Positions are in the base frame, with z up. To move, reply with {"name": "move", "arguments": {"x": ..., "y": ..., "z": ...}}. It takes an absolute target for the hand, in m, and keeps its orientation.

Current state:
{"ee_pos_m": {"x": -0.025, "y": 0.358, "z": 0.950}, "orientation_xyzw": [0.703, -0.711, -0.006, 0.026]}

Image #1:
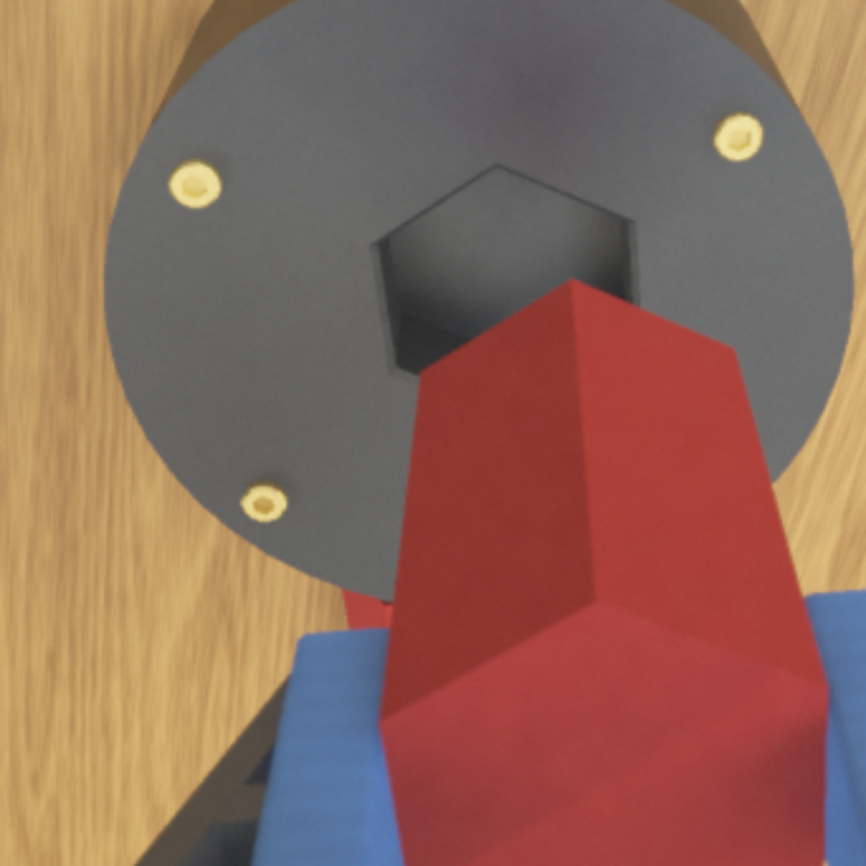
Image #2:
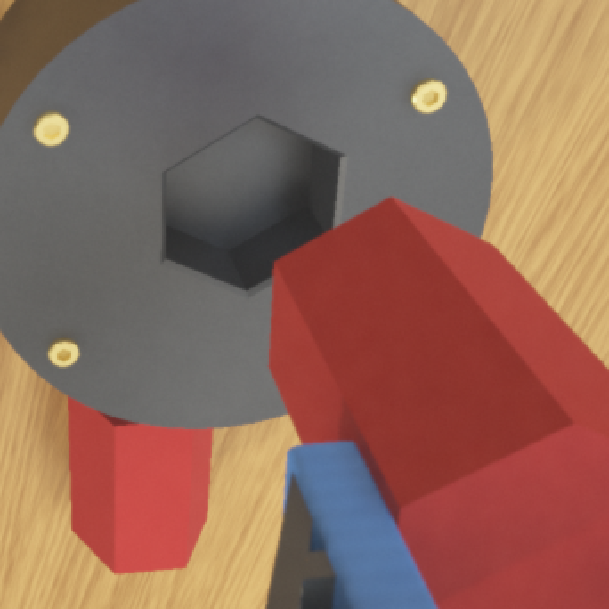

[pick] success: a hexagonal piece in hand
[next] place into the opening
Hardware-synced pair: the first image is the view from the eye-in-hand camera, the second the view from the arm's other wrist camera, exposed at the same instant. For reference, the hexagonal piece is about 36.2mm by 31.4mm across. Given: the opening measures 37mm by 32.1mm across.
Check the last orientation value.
[0.703, -0.711, -0.006, 0.026]
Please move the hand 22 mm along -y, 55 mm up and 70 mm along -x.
{"name": "move", "arguments": {"x": -0.095, "y": 0.336, "z": 1.005}}
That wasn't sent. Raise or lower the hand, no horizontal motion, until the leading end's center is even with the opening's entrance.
{"name": "move", "arguments": {"x": -0.025, "y": 0.358, "z": 0.908}}
